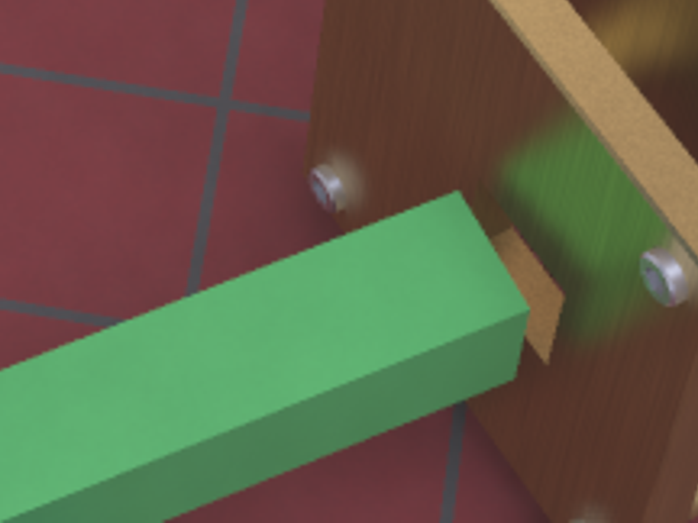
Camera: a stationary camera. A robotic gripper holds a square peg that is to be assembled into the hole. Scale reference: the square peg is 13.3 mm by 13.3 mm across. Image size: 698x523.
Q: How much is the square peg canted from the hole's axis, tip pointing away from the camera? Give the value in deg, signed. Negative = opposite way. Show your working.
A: Tip at (486, 285)
30 mm back along its center line: (189, 403)
If it were straight, that would be at (204, 428)
The difference has a component of 3.9 px further from the camera
At about 3.05 px/mm, that's 3.9 / 3.05 = 1.3 mm
Its rear end leans asin(1.3 / 30) = 2° that way, so its tip points nearer to the camera
Answer: -2

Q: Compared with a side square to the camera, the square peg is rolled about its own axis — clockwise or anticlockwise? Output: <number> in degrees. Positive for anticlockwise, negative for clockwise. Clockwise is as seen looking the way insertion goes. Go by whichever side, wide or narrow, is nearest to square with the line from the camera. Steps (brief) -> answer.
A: Across its tip, its midline runs from (451, 227) to (522, 344)
Square to the camera, that would run from (457, 217) to (515, 353)
So it's rolled about 24° anticlockwise
Answer: 24
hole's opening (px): (512, 271)
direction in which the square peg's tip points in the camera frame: [0.93, -0.33, 0.18]
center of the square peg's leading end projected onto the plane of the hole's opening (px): (512, 271)
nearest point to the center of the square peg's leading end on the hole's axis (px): (486, 285)
